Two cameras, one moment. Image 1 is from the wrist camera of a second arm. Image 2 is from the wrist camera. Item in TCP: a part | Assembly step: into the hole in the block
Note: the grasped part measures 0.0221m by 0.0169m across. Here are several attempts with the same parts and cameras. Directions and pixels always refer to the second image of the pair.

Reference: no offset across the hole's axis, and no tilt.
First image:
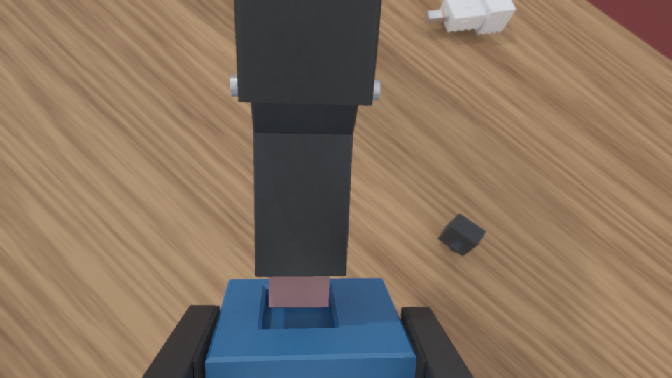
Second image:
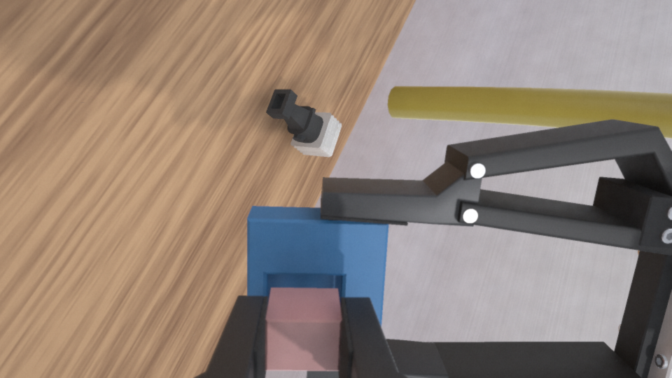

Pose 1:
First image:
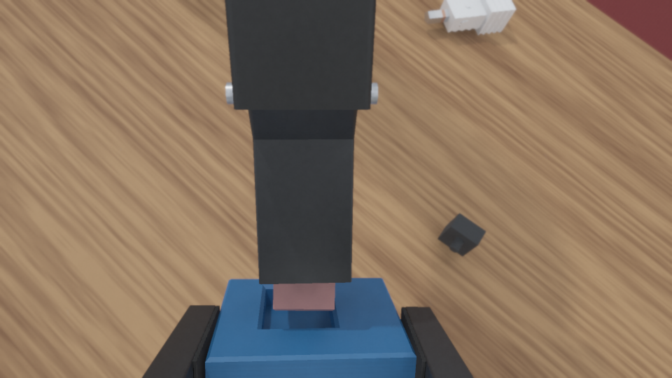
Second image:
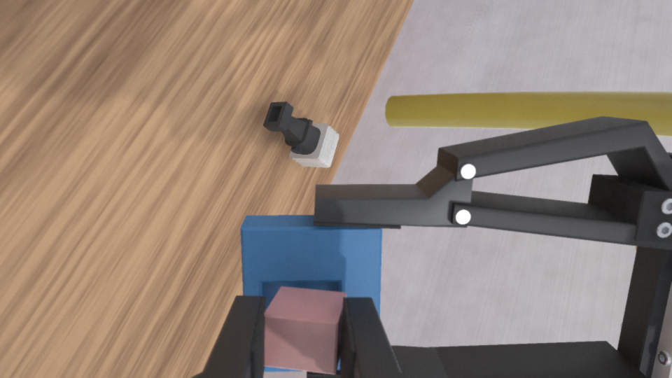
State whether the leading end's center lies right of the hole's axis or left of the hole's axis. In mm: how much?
right, 4.3 mm

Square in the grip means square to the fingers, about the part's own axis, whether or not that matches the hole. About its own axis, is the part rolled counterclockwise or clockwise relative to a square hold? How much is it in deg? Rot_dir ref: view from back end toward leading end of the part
0 degrees

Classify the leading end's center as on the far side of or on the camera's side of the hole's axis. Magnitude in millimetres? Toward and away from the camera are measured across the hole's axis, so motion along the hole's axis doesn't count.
camera's side, 1.7 mm

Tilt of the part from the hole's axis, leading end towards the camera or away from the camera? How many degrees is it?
away, 1 degree

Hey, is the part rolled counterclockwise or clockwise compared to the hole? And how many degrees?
clockwise, 2 degrees

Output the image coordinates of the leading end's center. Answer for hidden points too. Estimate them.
(313, 312)

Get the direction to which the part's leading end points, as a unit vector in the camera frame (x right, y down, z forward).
[0.14, -0.19, 0.97]

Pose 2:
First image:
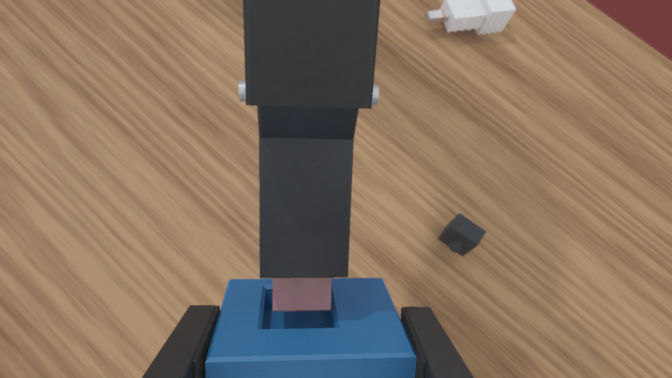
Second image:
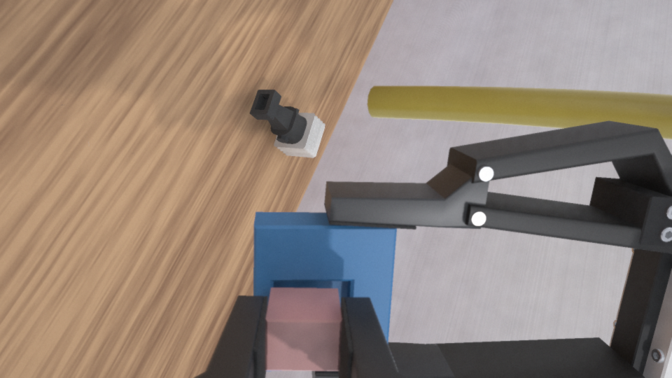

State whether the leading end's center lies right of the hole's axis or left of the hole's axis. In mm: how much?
left, 2.6 mm

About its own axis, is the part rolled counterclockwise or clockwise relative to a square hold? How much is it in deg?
0 degrees

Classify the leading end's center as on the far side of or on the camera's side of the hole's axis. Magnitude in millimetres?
camera's side, 1.3 mm

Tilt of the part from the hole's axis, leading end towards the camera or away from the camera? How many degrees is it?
away, 1 degree

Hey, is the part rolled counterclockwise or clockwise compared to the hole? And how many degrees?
0 degrees

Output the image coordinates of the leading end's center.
(303, 310)

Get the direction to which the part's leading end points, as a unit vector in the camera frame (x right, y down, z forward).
[-0.06, -0.24, 0.97]

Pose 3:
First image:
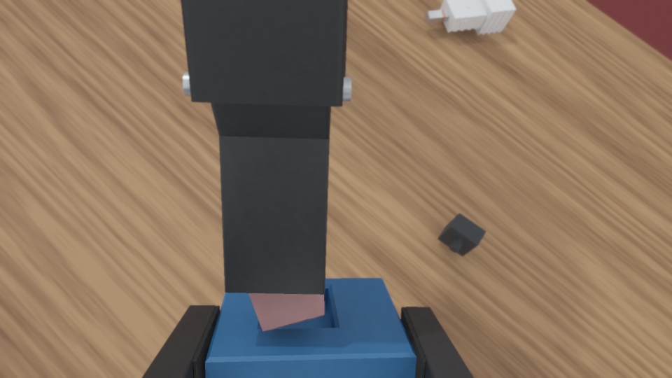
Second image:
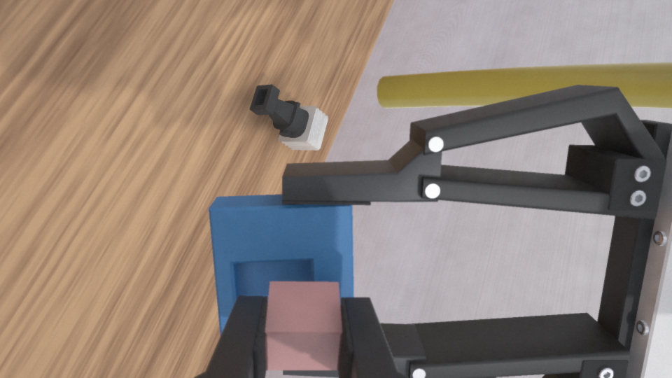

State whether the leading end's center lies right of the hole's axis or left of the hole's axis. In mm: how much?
right, 10.4 mm

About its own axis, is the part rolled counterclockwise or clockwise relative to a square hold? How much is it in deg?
0 degrees

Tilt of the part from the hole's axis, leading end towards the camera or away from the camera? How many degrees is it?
towards, 18 degrees

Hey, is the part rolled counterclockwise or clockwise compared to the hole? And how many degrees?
clockwise, 4 degrees

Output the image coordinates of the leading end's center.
(303, 299)

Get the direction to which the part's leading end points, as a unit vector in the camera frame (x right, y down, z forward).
[-0.05, -0.53, 0.85]

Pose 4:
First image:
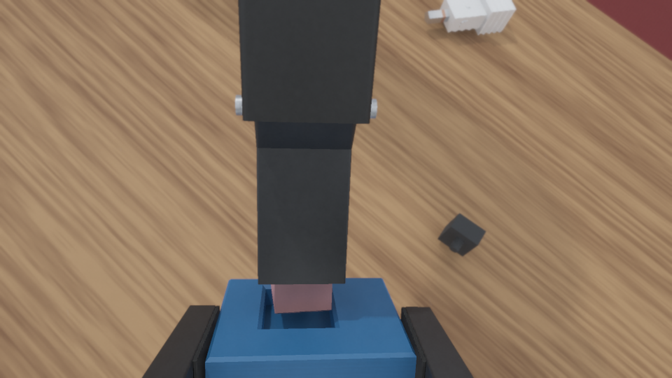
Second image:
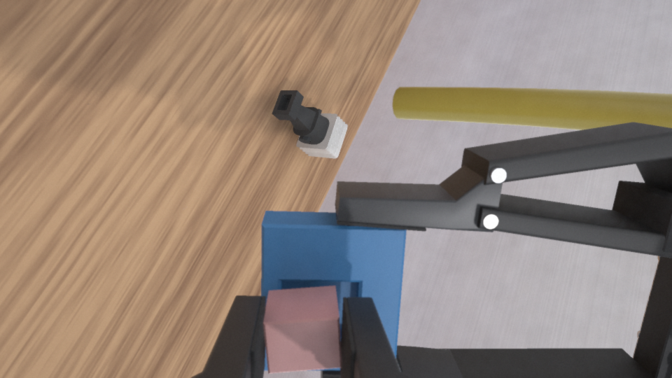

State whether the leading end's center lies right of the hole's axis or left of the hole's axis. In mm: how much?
left, 5.2 mm

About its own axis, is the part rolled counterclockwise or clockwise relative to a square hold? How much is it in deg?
counterclockwise, 6 degrees

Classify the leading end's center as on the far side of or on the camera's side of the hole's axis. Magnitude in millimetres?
camera's side, 0.6 mm

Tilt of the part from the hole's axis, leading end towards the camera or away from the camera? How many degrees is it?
0 degrees

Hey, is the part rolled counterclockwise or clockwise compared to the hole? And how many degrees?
counterclockwise, 6 degrees

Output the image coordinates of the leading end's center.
(304, 310)

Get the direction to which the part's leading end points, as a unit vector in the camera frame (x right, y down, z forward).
[-0.06, -0.24, 0.97]
